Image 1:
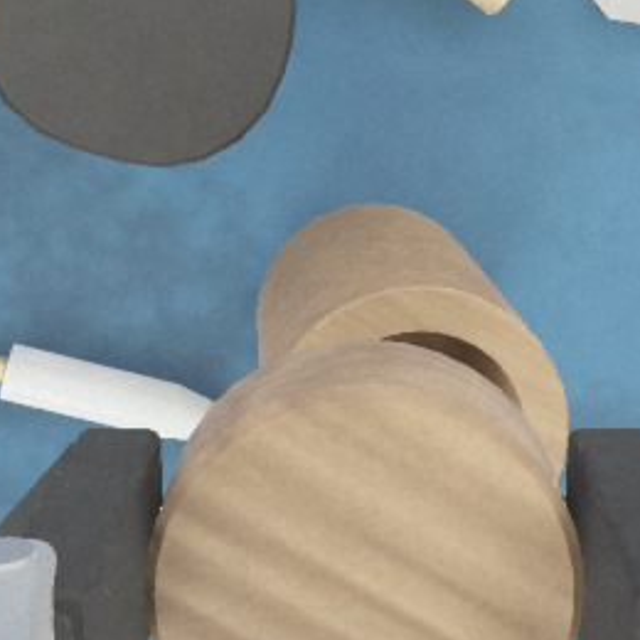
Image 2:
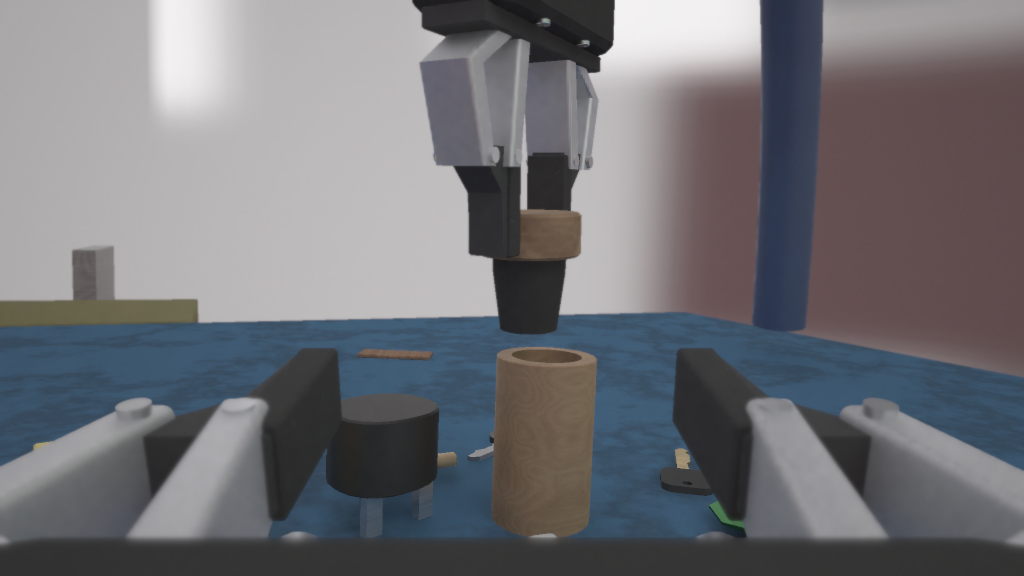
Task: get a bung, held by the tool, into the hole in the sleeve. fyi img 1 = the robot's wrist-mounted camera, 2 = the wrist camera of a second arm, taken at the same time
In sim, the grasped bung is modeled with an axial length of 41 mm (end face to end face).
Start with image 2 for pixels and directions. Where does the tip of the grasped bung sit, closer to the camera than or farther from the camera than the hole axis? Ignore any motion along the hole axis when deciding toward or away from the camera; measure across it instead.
Closer

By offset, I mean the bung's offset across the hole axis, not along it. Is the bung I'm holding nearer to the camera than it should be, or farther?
It's nearer than it should be.

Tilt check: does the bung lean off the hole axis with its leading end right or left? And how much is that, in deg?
Right, 1°

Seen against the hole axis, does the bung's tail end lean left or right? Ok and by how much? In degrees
Left, 1°

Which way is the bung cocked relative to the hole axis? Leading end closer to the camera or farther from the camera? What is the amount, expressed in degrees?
Farther, 5°

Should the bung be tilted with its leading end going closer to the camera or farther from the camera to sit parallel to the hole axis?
Closer
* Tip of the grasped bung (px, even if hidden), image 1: (364, 431)
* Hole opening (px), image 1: (417, 437)
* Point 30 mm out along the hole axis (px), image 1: (455, 536)
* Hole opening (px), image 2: (546, 355)
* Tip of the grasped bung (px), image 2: (528, 327)
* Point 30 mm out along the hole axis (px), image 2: (550, 274)
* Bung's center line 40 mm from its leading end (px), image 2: (529, 215)
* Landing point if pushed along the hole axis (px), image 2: (527, 357)
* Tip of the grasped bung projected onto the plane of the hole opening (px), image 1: (356, 402)

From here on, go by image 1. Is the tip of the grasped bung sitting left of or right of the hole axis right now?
Left
